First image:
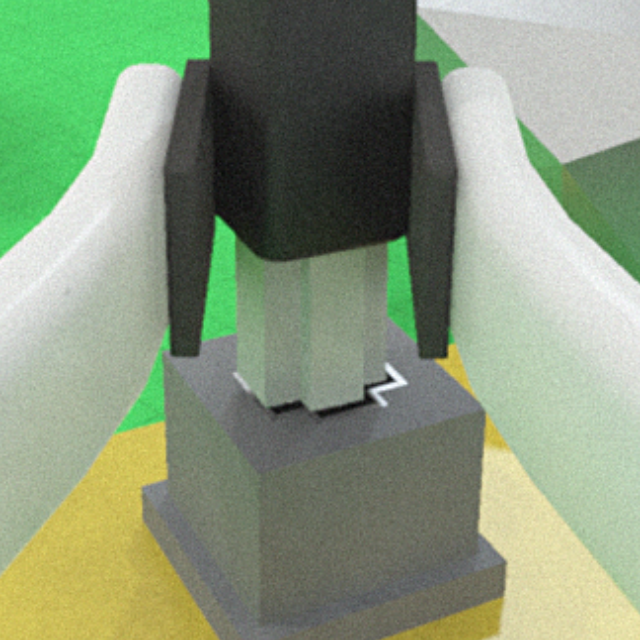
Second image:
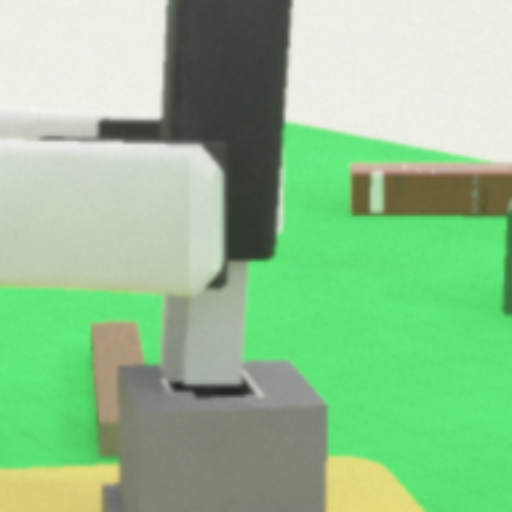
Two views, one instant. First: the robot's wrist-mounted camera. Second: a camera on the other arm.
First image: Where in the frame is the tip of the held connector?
(311, 378)
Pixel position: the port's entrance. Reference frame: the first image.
(319, 378)
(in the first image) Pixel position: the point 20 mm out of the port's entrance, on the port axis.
(321, 178)
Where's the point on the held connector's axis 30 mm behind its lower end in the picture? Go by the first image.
(311, 57)
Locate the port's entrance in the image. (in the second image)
(218, 384)
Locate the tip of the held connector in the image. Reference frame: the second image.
(206, 373)
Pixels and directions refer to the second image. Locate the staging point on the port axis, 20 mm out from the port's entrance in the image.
(219, 217)
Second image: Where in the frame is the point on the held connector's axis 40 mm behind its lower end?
(226, 31)
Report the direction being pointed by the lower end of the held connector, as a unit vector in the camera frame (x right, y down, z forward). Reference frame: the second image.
[-0.04, 0.96, 0.28]
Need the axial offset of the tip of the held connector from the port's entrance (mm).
1.1 mm
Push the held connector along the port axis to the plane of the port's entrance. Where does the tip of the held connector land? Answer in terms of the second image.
(206, 381)
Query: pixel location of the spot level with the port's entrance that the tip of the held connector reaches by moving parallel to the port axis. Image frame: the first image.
(311, 388)
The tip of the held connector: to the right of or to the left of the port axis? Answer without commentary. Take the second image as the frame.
left
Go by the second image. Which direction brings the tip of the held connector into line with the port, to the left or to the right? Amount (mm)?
right, 1.4 mm
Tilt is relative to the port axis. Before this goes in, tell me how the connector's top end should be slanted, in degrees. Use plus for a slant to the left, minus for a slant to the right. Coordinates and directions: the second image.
+2.8°
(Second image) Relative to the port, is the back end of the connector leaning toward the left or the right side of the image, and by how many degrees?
Toward the right side, 2.8 degrees
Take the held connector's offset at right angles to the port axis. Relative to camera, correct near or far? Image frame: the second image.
Near
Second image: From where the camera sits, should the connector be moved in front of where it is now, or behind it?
in front
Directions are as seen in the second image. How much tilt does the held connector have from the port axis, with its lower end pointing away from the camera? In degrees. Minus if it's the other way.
0.5
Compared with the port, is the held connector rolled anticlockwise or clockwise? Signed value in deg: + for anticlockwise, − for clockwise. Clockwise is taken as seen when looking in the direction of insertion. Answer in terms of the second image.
-2.6
